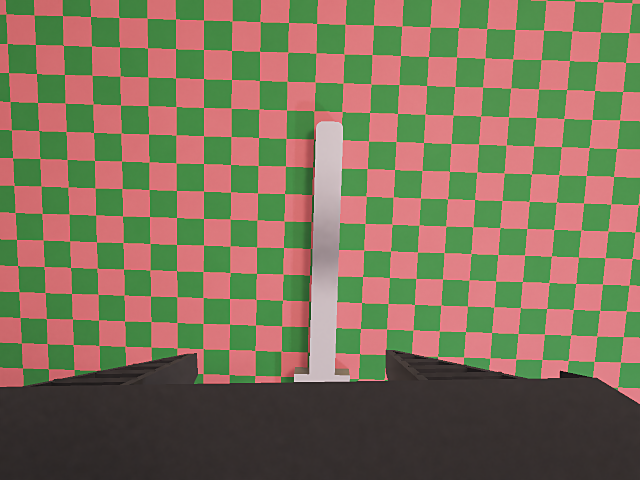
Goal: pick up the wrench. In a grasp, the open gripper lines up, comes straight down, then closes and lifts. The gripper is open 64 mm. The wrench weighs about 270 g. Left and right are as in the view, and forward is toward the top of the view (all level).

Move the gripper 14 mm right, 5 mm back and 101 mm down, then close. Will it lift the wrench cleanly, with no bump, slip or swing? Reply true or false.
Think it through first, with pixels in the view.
Open fingertips: (276, 299) and (377, 298)
Their height above the table: 7 mm
Way in: clear.
The fingers overlap it by 3 mm from their tips.
Width at the pads: 16 mm
Once gripped, the pads press on it head-on.
Weight: about 270 g
Center of mass: (324, 294), 3 mm horizontally from the middle of where it's gripped
The pads can hold that.
Answer: true

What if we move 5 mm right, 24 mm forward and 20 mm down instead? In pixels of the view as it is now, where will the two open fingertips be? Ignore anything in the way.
(227, 282) and (391, 279)

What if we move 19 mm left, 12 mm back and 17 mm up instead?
(112, 429) and (329, 425)

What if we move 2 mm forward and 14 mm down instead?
(210, 343) and (378, 340)

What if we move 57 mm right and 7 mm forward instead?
(364, 344) and (554, 341)
